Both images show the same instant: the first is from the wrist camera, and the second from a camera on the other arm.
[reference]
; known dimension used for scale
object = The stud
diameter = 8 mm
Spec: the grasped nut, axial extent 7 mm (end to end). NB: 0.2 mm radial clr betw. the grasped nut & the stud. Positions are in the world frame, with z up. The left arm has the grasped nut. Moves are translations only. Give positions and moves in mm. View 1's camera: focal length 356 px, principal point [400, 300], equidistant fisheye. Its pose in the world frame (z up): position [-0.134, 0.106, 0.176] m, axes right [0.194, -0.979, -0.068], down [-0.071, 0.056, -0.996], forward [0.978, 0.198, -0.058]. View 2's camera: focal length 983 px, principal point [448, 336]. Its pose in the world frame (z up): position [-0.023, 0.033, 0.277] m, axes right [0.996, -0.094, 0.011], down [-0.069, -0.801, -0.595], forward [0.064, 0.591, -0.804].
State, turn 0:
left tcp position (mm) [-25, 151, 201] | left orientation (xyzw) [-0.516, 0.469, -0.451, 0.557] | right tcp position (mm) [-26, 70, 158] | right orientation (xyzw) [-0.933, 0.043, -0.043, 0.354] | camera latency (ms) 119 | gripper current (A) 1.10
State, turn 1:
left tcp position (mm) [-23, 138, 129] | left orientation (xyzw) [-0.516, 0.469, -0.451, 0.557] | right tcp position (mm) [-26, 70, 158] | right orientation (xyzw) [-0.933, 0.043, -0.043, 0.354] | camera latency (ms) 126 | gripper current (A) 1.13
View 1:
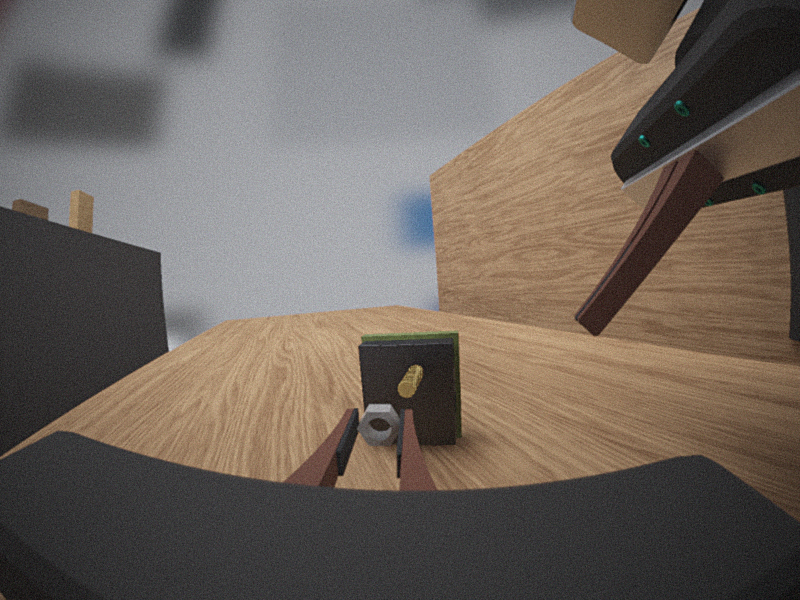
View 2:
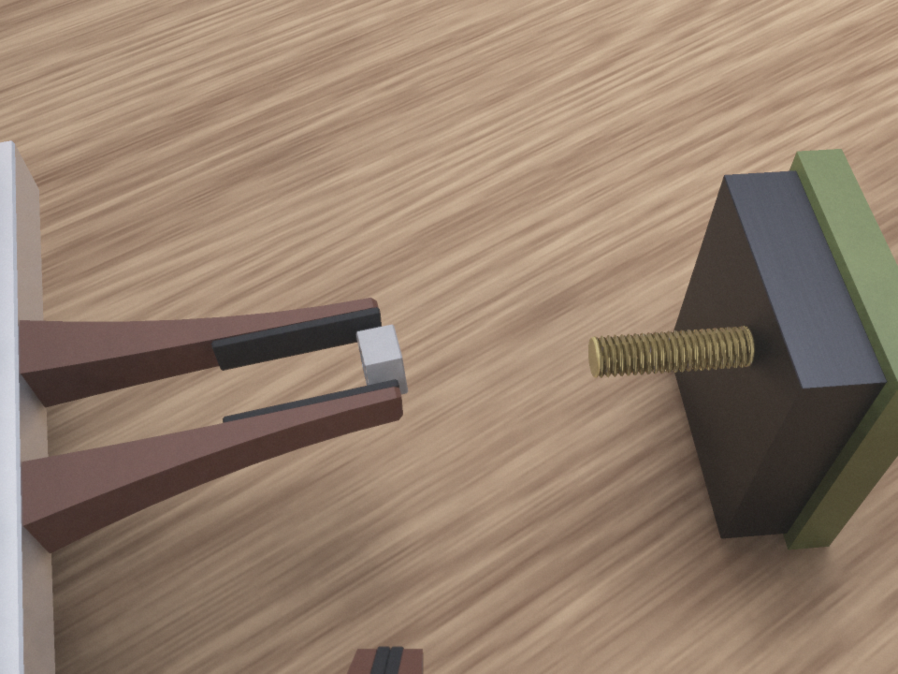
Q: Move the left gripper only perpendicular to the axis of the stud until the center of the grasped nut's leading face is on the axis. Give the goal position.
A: [-23, 135, 129]

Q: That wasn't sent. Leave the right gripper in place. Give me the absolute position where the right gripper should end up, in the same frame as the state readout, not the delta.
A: [-26, 70, 158]

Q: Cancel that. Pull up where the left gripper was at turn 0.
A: [-25, 151, 201]
